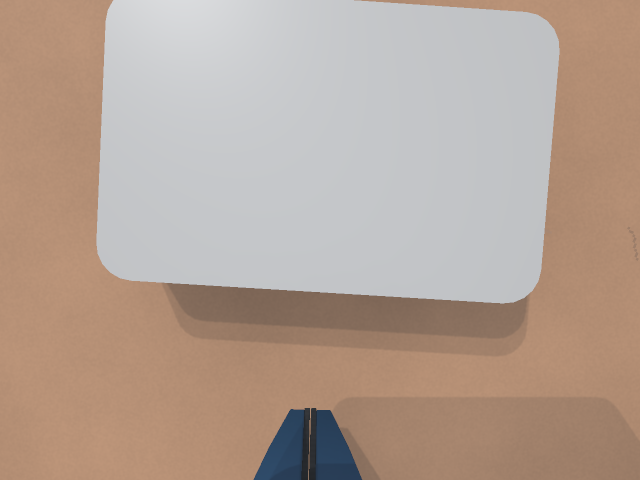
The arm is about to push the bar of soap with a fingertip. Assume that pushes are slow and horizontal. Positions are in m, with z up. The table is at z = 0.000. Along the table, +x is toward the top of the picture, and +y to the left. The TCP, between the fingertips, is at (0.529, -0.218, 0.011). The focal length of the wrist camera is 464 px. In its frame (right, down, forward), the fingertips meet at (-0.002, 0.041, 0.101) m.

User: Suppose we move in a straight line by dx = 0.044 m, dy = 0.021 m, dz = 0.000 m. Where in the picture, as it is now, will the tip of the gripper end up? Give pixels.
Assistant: (209, 225)

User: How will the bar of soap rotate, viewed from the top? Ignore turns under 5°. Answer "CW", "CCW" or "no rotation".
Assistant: CW
